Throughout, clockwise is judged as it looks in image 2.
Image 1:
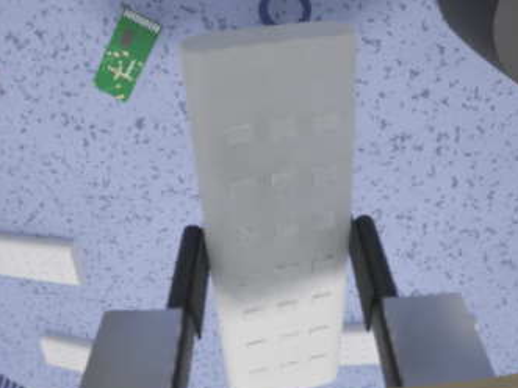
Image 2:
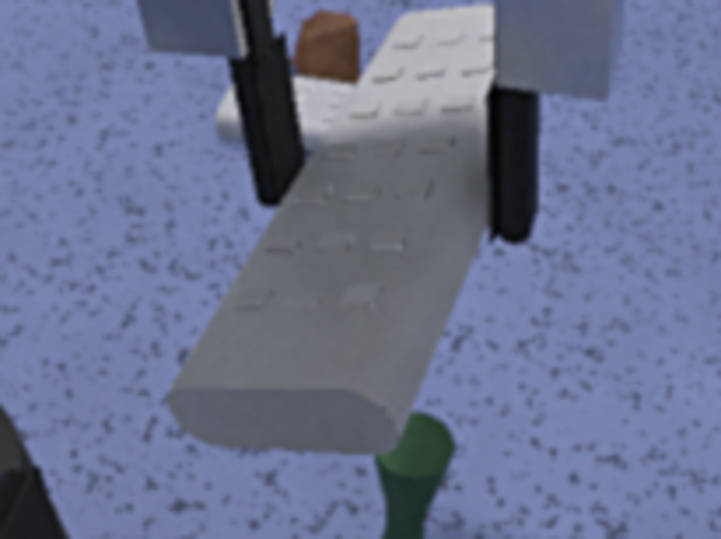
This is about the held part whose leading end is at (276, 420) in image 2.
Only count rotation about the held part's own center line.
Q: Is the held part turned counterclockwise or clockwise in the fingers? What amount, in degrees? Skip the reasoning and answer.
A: 13° counterclockwise

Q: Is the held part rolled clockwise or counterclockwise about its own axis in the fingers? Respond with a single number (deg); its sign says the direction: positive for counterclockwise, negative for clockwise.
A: 13
